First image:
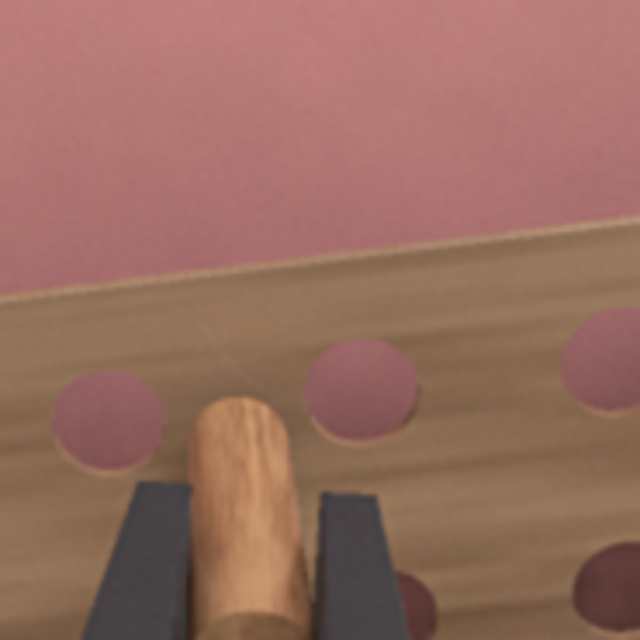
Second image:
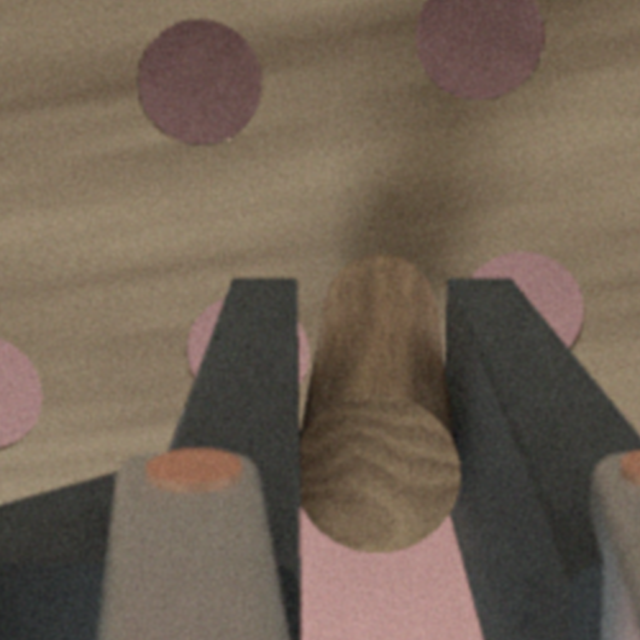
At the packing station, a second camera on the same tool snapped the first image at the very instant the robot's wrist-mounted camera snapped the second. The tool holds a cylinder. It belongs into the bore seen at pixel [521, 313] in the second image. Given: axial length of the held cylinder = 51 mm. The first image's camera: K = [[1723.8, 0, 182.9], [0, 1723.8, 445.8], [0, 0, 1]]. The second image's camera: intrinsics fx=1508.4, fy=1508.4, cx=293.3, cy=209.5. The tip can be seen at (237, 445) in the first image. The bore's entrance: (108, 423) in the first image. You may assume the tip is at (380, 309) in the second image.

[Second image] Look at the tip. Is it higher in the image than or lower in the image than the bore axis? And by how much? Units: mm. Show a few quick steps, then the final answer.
Tip at (380, 309), bore at (521, 313)
Gap along the axis ≈ 3.0 mm
Pushed straight in, it lands at (380, 303)
Its miss has a component of 8.5 px toward the top of the picture
Scale that way ≈ 9.3 px/mm
Offset = 8.5 / 9.3 = 0.9 mm
Final answer: 0.9 mm higher
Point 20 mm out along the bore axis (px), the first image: (100, 494)
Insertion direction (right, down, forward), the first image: [0.00, -0.38, 0.93]
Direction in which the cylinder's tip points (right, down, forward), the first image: [0.00, -0.38, 0.93]
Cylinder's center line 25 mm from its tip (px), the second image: (378, 374)
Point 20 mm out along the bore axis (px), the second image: (540, 363)
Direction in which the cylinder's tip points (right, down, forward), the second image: [0.06, -0.16, 0.99]
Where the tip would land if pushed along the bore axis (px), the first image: (236, 435)
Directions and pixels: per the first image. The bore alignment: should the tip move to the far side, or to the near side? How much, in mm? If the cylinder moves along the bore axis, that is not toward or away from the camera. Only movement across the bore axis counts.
1.2 mm to the near side
